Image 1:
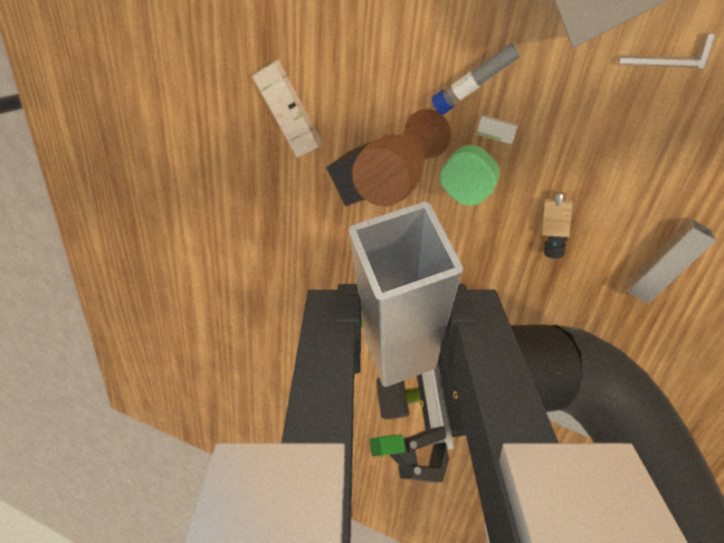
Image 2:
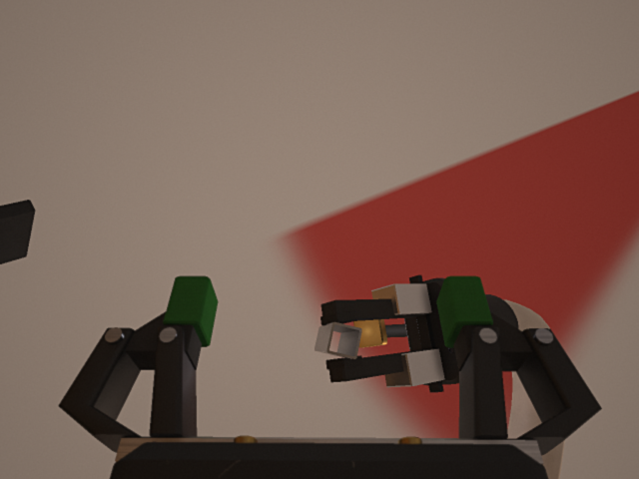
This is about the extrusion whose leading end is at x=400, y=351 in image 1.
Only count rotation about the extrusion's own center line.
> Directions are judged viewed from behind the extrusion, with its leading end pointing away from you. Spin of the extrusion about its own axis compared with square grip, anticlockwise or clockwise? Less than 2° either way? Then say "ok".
anticlockwise
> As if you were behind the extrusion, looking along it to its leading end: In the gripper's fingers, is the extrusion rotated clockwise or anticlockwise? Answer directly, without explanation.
anticlockwise
